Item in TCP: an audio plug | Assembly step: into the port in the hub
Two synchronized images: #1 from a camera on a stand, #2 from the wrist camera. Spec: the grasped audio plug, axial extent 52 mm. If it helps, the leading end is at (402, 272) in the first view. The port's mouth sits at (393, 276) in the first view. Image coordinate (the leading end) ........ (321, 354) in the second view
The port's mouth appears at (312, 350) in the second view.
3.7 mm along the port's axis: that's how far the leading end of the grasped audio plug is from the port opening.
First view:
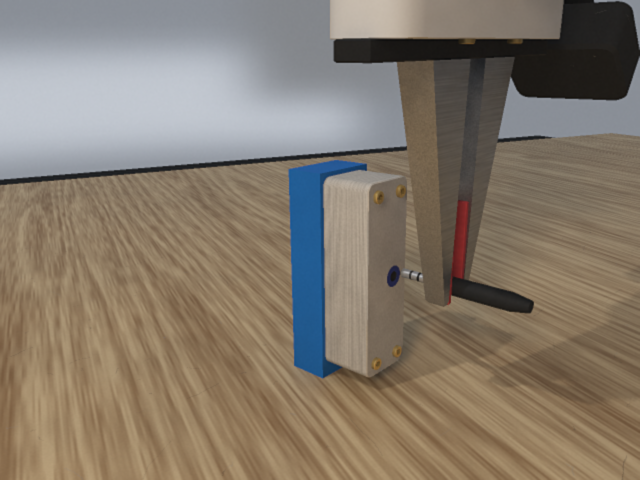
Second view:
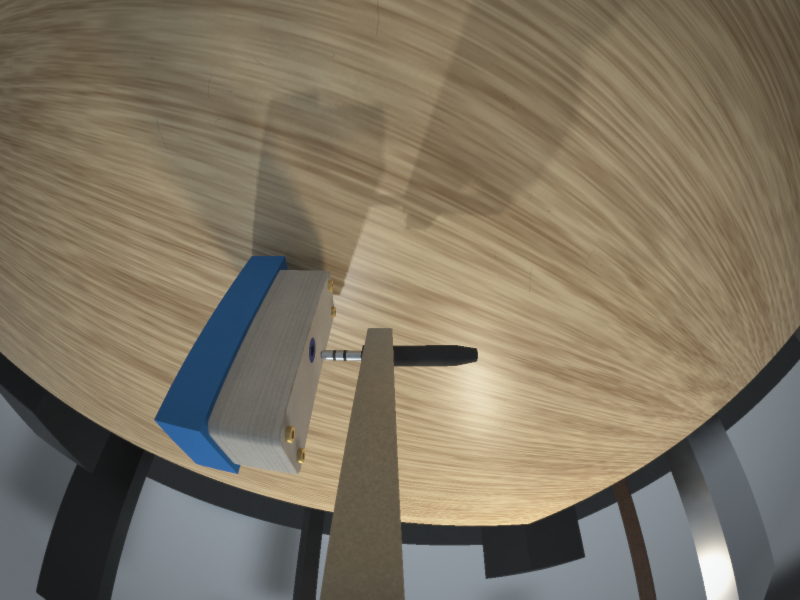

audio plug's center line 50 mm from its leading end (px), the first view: (526, 305)
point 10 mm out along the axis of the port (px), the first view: (414, 281)
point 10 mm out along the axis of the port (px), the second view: (340, 351)
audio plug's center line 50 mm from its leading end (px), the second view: (471, 355)
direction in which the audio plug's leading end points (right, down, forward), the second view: [-1.00, 0.00, -0.01]
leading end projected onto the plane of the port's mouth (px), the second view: (310, 354)
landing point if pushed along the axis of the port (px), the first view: (394, 270)
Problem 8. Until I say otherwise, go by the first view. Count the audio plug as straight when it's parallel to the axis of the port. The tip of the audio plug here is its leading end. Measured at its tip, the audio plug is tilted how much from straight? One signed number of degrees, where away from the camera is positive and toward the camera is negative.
-2°
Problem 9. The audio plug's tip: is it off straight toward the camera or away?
Toward, by 2°.
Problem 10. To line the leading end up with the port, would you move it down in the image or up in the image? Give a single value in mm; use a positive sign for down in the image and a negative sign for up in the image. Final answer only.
2.3
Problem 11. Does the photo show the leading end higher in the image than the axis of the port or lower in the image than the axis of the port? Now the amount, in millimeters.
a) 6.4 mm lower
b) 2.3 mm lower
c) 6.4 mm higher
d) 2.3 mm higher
d
